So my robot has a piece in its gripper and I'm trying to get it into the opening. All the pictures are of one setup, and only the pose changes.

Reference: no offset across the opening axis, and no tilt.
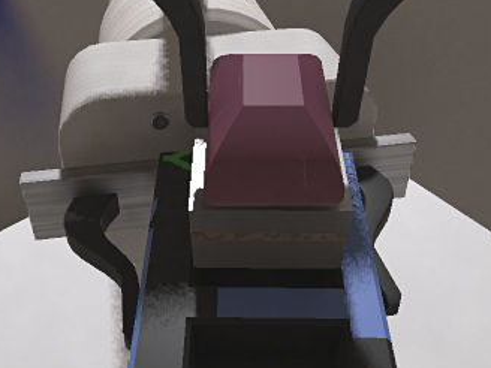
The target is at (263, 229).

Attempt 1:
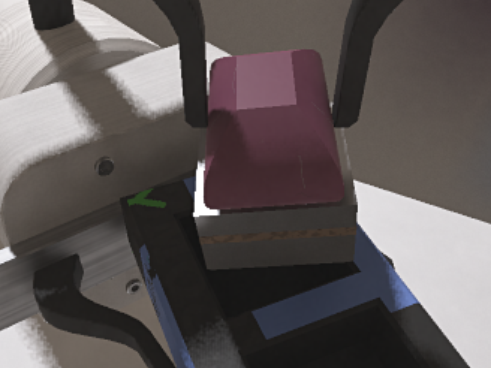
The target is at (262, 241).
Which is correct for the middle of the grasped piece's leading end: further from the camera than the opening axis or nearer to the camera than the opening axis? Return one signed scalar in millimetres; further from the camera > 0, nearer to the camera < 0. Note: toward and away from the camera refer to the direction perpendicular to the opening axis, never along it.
+2
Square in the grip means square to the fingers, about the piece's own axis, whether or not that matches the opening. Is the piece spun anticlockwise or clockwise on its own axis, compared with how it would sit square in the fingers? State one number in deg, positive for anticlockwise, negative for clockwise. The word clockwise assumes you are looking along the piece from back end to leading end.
0

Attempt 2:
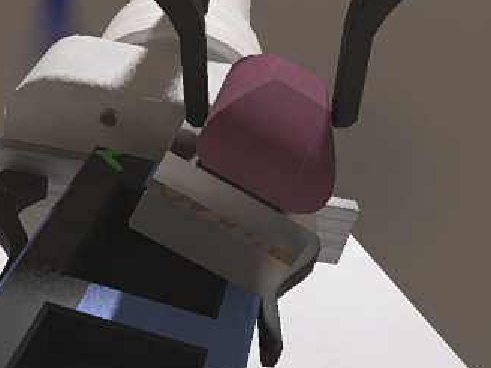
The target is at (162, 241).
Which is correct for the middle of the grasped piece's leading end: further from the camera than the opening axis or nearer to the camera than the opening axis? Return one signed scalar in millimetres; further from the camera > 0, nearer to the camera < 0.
-1
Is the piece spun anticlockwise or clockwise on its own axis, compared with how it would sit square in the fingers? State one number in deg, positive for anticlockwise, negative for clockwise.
-7

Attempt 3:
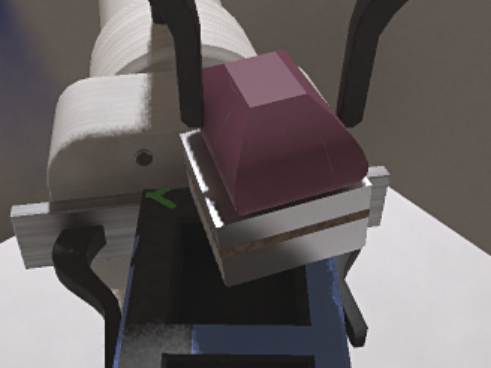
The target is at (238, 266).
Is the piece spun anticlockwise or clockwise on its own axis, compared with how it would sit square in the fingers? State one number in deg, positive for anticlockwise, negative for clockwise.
+17

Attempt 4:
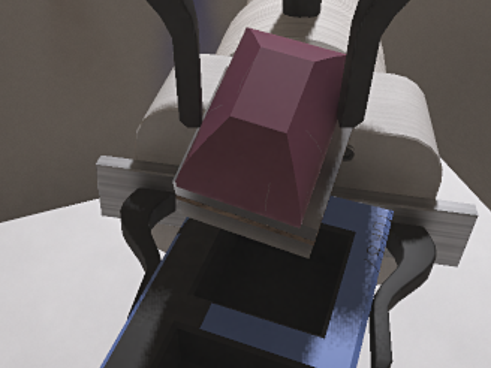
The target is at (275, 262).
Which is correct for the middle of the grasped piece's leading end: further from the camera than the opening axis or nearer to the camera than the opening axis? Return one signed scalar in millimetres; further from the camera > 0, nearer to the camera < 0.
+9
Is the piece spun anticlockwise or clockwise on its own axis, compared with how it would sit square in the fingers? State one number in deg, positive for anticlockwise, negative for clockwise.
-20

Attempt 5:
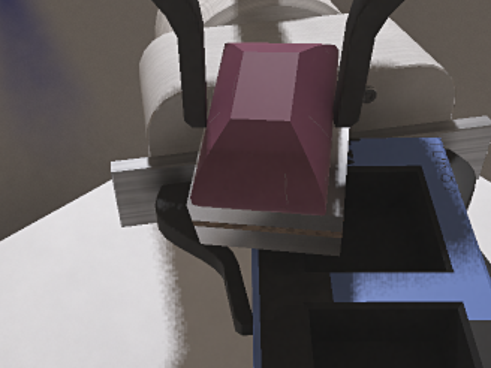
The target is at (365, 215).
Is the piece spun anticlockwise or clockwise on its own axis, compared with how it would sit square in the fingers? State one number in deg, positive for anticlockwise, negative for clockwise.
-8

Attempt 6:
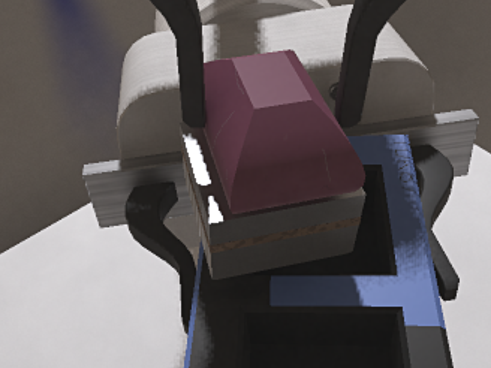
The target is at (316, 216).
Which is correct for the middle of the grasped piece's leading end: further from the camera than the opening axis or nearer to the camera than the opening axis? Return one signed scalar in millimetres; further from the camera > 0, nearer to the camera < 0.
-3
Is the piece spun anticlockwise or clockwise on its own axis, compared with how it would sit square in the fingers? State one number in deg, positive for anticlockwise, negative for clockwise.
+14

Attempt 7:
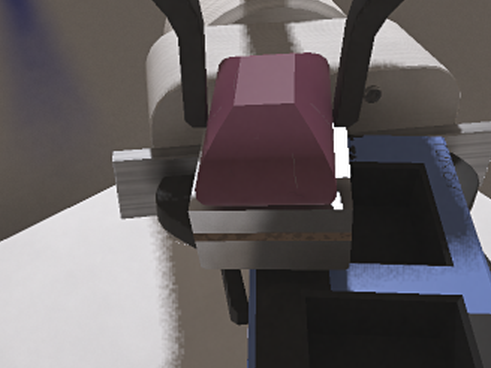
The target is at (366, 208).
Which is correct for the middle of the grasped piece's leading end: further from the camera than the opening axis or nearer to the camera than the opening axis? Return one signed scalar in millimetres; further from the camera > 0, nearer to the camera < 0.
-10
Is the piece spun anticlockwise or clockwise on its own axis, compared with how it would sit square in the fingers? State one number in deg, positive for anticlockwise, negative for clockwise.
-5
